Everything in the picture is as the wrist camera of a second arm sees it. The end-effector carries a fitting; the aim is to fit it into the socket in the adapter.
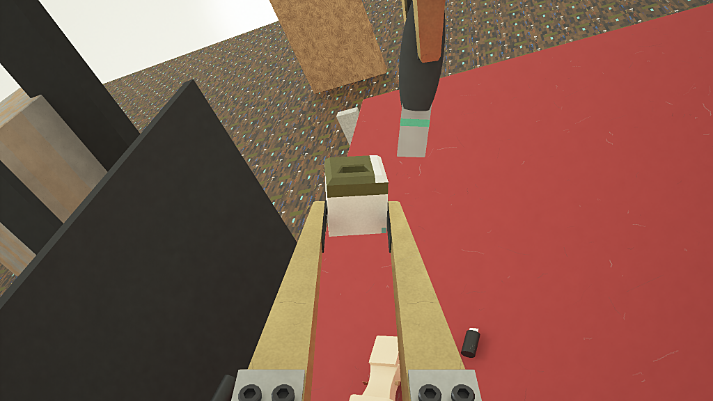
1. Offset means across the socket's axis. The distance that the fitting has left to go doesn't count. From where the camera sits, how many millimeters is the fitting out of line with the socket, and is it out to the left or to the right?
21 mm, to the right

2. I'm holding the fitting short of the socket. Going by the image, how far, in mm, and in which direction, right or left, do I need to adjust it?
21 mm, left

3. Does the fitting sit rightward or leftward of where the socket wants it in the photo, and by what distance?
Rightward, 21 mm

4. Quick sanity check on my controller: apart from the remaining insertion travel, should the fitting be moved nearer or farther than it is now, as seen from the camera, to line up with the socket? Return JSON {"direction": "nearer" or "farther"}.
{"direction": "farther"}

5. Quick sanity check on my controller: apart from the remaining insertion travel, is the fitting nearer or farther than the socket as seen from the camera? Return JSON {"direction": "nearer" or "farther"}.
{"direction": "nearer"}

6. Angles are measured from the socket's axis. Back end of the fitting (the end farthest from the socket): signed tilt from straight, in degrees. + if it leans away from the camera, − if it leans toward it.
10°

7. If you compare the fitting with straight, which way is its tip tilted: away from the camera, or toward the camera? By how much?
Toward the camera, 10 degrees

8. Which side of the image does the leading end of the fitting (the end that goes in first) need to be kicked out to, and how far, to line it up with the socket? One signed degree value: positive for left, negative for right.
-4°

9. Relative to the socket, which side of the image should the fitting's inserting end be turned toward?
Right

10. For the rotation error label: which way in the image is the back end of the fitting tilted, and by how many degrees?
Right, 4°
